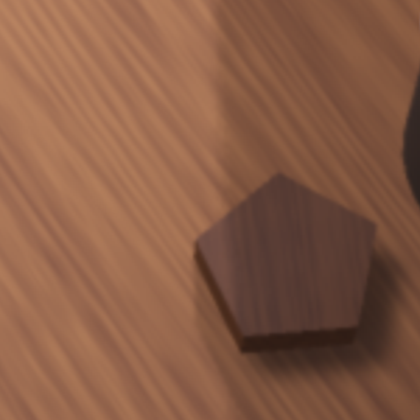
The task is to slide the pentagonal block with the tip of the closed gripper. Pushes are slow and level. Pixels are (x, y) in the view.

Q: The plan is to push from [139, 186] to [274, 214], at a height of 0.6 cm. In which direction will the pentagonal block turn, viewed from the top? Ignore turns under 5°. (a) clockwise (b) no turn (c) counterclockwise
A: a
